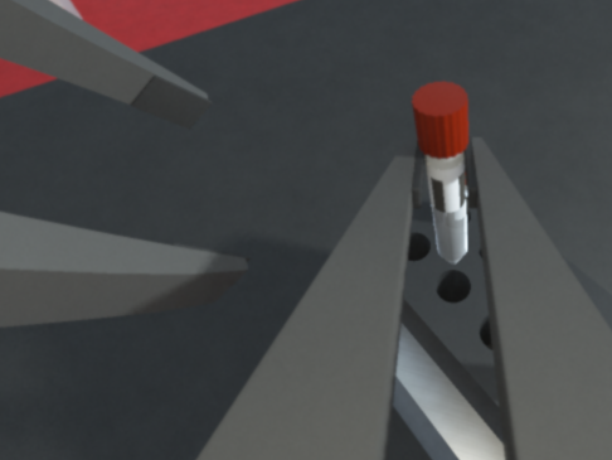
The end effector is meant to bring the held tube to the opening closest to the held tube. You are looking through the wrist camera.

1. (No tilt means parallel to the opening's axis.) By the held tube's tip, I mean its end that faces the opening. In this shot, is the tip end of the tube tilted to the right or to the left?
It's tilted to the right.
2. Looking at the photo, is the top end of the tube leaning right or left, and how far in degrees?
Left, 3°
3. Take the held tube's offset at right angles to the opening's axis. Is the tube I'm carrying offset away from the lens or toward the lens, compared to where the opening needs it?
It's offset away from the lens.
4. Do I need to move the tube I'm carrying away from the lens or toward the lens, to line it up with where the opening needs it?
I need to move it toward the lens.
